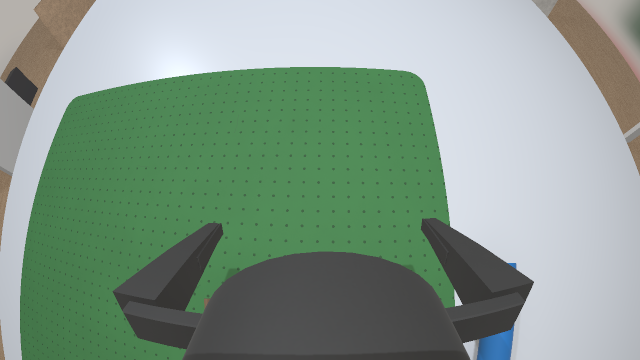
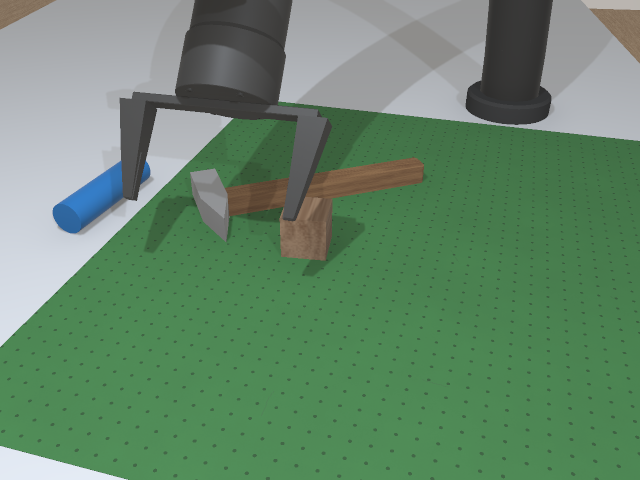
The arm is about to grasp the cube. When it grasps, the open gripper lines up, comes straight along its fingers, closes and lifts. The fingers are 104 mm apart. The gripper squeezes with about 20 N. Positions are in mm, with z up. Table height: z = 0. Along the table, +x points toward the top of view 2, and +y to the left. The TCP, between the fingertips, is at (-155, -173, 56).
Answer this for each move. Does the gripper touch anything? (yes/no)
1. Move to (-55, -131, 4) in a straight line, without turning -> yes
